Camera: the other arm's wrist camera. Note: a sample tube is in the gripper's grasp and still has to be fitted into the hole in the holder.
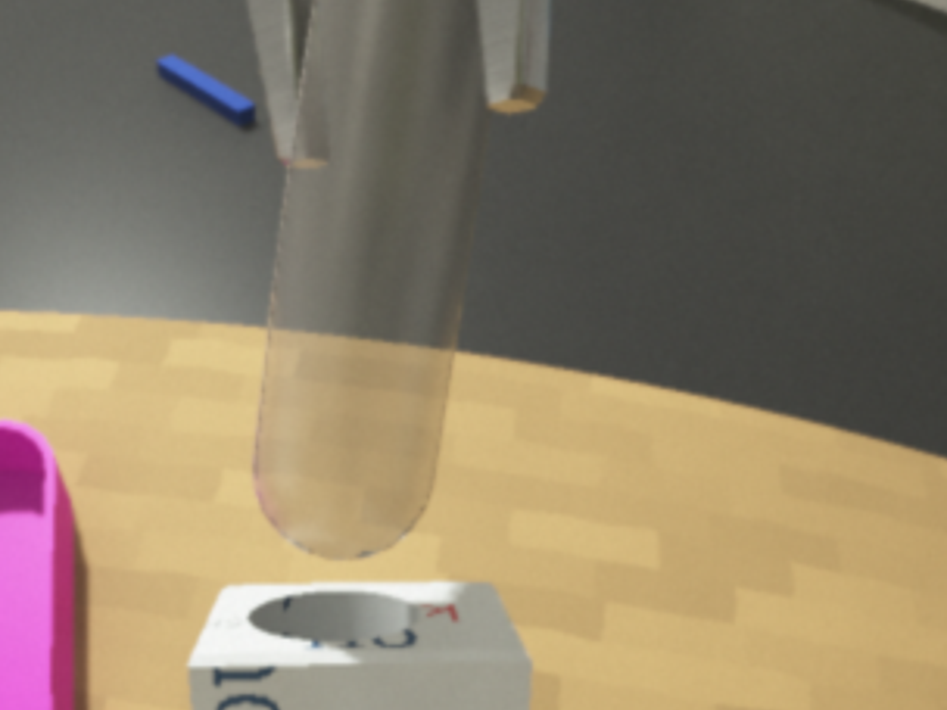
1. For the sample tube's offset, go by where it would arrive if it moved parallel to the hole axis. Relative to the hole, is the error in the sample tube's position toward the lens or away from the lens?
Toward the lens
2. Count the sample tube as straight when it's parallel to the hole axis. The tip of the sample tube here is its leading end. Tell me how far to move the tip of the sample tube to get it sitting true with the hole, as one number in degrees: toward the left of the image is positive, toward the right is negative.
-8.1°
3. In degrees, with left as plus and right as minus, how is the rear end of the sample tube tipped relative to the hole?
-8.1°
